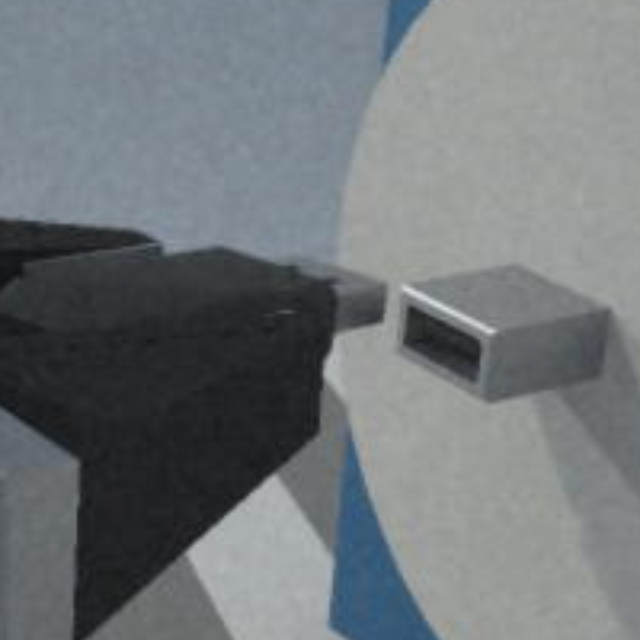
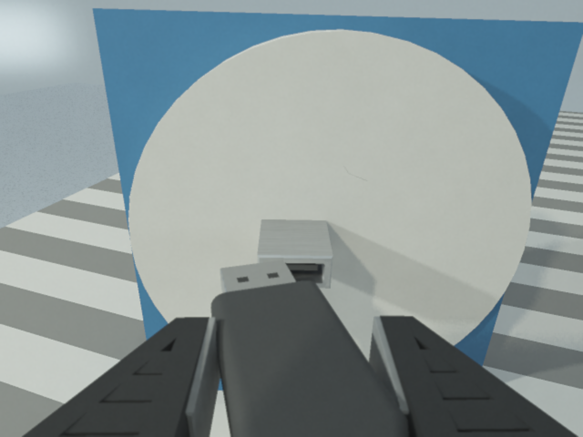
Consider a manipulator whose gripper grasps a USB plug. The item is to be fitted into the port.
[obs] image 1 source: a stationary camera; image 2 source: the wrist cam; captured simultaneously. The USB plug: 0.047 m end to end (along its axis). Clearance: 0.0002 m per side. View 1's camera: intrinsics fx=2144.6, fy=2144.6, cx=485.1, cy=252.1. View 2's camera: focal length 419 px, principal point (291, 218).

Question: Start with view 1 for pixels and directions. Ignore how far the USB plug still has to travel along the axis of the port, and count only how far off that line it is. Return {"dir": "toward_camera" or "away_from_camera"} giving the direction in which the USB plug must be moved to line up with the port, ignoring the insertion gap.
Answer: {"dir": "toward_camera"}
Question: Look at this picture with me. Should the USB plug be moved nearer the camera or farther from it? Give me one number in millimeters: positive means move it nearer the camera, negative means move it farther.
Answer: +5.2 mm
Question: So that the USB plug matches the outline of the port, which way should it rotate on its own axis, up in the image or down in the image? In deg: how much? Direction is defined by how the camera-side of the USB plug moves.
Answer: down, 1.3°
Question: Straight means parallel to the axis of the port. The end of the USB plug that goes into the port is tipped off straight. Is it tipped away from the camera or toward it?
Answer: away
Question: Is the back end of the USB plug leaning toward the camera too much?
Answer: Yes
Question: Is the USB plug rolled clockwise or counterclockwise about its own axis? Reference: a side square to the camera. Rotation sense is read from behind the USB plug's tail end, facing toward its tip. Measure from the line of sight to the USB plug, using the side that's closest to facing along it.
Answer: clockwise
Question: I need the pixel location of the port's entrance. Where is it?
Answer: (442, 343)
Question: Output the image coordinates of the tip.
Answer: (342, 288)
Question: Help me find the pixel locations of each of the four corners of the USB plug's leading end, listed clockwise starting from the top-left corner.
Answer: (301, 253), (390, 282), (384, 323), (295, 293)
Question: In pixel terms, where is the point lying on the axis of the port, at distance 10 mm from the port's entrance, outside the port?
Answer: (368, 359)
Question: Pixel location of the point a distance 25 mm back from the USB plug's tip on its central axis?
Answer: (186, 320)
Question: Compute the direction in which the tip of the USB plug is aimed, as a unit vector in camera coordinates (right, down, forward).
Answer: [0.55, -0.11, 0.83]
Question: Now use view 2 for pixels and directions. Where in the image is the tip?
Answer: (252, 274)
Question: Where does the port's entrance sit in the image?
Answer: (294, 273)
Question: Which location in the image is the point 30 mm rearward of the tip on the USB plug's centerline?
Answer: (297, 386)
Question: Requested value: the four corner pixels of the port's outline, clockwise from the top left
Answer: (264, 262), (325, 263), (323, 283), (264, 282)
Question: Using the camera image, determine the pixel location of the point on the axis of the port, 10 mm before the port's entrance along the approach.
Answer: (295, 302)
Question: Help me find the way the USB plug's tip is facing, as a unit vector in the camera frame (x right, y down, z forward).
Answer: [-0.27, -0.34, 0.90]
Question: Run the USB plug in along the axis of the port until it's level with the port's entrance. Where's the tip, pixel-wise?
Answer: (255, 253)
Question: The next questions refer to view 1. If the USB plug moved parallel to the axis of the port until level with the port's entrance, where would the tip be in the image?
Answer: (398, 278)
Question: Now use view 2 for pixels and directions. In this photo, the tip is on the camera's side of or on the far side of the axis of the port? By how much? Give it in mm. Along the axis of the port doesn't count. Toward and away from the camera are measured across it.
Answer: camera's side, 4.5 mm
